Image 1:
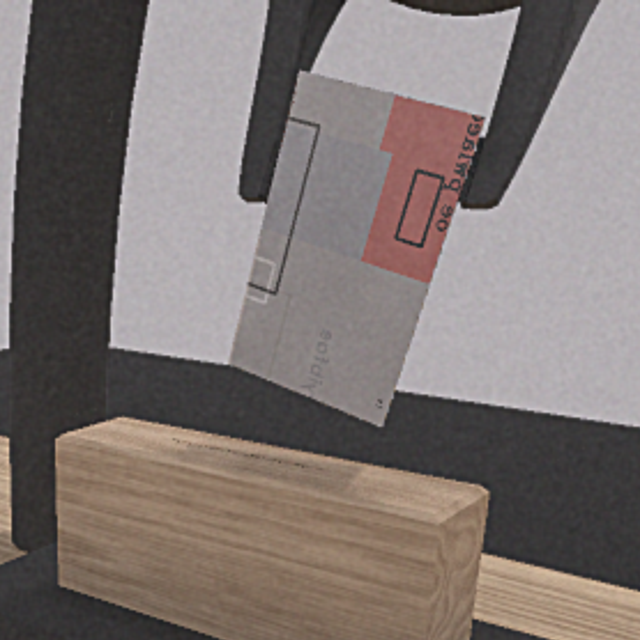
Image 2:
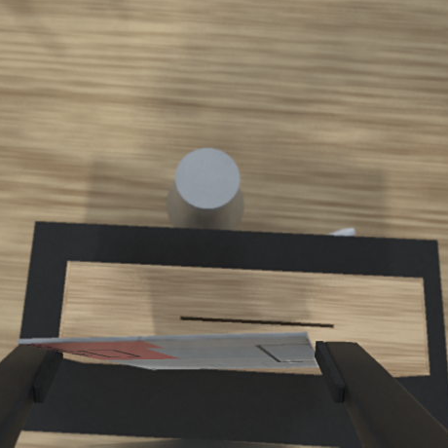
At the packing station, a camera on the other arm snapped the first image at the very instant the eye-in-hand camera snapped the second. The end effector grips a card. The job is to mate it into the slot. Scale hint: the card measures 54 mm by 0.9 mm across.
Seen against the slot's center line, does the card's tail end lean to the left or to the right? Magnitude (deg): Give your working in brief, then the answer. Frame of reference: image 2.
Tip at x=233, y=367
50 mm back along its center line: x=198, y=354
If it were straight, that would be at x=249, y=359
The difference has a component of 50.6 px to the left
At about 4.24 px/mm, that's 50.6 / 4.24 = 11.9 mm
Its tail end leans asin(11.9 / 50) = 14° that way, so its tip points to the right
Answer: left, 14°
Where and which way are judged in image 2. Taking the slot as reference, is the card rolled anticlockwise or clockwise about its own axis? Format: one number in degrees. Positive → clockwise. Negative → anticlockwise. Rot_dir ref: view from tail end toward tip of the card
-3
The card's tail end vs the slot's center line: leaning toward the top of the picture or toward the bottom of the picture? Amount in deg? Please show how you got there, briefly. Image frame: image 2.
Tip at x=233, y=367
50 mm back along its center line: x=198, y=354
If it were straight, that would be at x=249, y=359
The difference has a component of 5.3 px toward the top of the picture
At about 4.37 px/mm, that's 5.3 / 4.37 = 1.2 mm
Its tail end leans asin(1.2 / 50) = 1° that way, so its tip points toward the bottom of the picture
Answer: up, 1°
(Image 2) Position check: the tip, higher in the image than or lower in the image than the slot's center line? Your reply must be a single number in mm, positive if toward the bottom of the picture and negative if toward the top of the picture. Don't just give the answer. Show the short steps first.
Tip at x=233, y=367, slot at x=257, y=322
Gap along the axis ≈ 16.8 mm
Pushed straight in, it lands at x=229, y=368
Its miss has a component of 46.8 px toward the bottom of the picture
Scale that way ≈ 2.92 px/mm
Offset = 46.8 / 2.92 = 16.0 mm
Answer: 16.0
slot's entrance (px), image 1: x=244, y=453
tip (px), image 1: x=302, y=394
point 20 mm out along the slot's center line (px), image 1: x=247, y=388
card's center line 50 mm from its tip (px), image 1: x=349, y=229
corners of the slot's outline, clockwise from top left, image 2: x=183, y=316, x=330, y=323, x=330, y=327, x=183, y=320
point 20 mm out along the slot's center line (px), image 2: x=264, y=315
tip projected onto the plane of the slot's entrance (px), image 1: x=298, y=447
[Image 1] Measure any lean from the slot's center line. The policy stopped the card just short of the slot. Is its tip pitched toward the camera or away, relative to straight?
Its tip is pitched away from the camera.
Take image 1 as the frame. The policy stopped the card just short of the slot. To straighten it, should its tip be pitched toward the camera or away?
Its tip should be pitched toward the camera.
